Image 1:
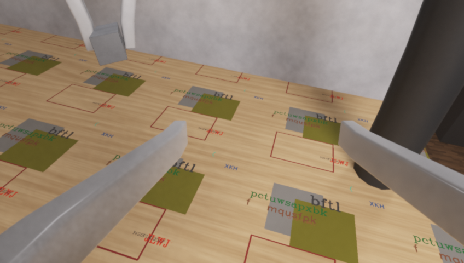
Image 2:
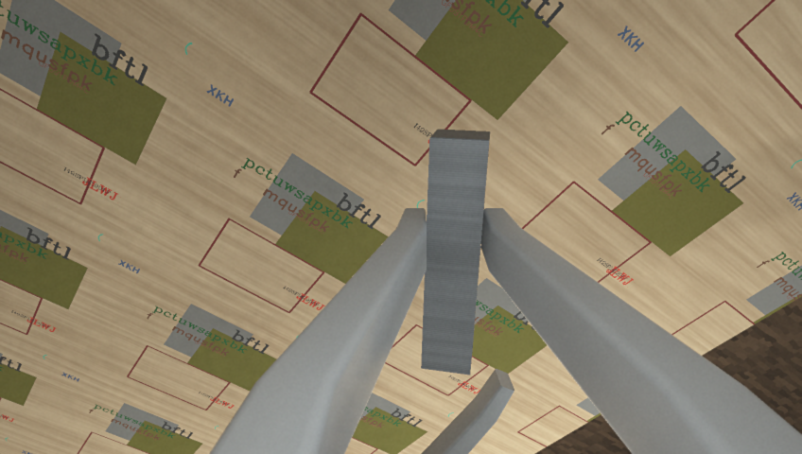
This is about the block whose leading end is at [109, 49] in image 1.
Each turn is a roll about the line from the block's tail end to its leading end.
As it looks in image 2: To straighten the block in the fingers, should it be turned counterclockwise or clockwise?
Counterclockwise
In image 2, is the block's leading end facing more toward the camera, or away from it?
Away
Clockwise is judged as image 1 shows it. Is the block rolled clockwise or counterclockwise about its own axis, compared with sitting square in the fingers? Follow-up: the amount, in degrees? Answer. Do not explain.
Counterclockwise, 9°
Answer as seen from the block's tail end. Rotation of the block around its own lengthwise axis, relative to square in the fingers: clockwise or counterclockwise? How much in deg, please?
Clockwise, 9°
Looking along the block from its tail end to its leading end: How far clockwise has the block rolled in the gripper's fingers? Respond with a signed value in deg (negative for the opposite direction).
+9
